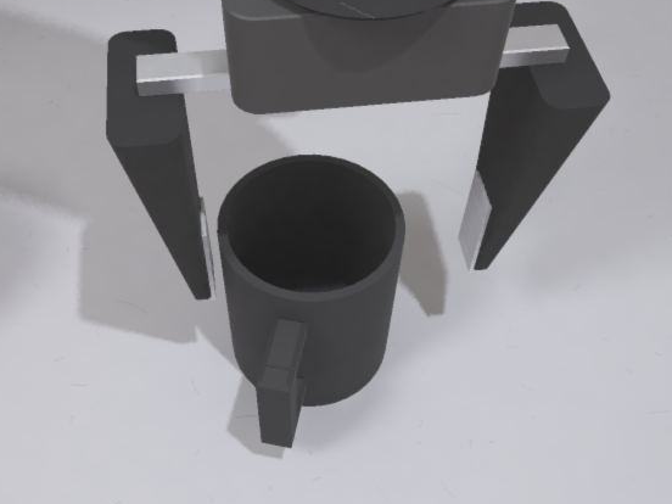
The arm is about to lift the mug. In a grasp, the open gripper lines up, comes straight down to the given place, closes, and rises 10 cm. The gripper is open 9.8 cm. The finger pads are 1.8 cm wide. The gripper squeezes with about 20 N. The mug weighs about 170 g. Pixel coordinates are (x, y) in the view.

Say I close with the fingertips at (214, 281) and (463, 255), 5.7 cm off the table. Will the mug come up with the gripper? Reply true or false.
true
